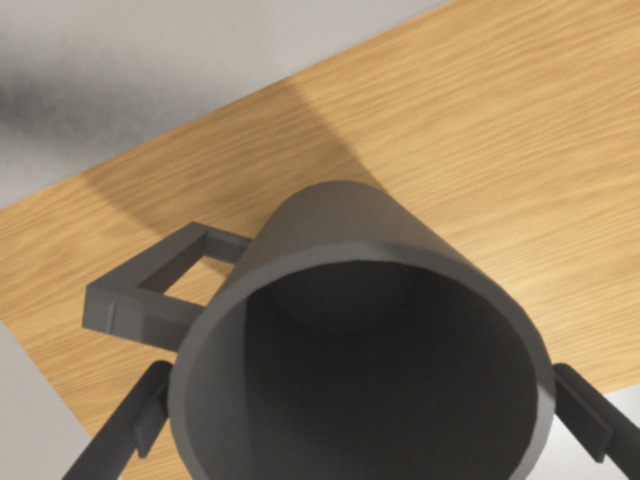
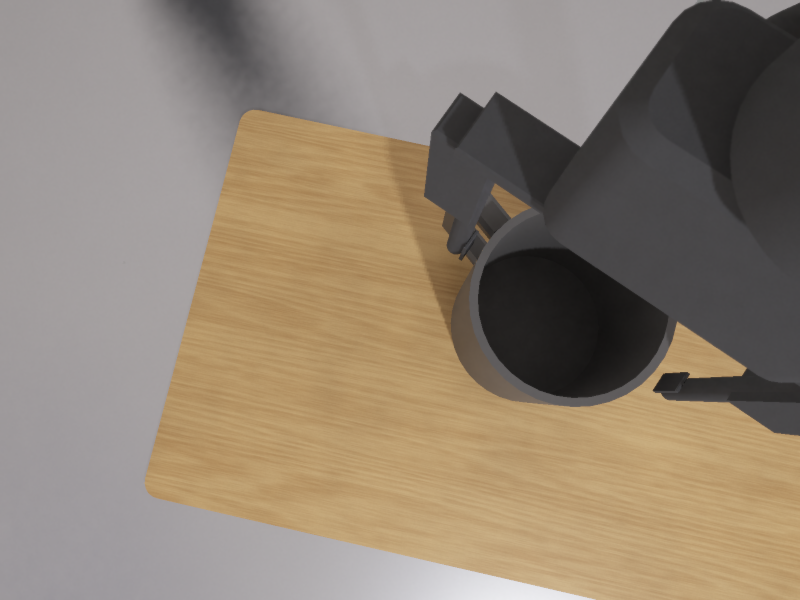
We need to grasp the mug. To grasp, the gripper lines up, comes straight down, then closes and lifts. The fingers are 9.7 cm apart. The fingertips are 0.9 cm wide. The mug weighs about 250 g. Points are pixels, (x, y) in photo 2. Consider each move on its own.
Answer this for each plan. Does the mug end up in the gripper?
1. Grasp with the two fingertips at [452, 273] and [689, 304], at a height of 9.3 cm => Yes
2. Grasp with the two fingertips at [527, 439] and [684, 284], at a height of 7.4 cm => No
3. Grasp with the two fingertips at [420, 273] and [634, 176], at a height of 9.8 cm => No
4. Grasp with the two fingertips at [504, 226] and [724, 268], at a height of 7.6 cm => No
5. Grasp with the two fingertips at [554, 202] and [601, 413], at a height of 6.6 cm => Yes
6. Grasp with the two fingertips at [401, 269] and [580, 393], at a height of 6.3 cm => No
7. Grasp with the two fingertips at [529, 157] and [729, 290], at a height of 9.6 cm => No
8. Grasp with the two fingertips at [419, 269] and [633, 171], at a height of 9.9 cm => No
